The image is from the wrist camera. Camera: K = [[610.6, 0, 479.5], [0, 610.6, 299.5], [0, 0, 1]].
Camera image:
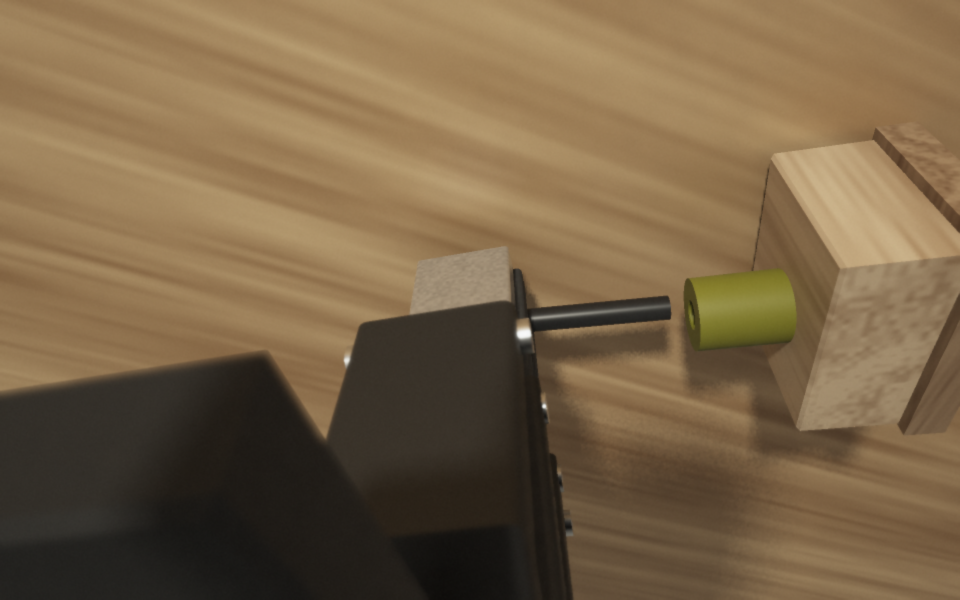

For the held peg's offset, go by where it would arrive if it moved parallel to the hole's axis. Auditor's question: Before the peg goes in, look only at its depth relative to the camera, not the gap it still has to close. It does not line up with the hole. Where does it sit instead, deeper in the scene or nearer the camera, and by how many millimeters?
Deeper in the scene, 4 mm
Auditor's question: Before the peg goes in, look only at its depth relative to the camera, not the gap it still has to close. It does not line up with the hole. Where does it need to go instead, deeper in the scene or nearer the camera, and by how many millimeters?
Nearer the camera, 4 mm
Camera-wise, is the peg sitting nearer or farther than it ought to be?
farther
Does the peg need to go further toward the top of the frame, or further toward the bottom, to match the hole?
Further toward the bottom
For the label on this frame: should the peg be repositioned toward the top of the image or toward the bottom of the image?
Bottom
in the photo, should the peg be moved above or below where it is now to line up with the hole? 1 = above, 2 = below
2
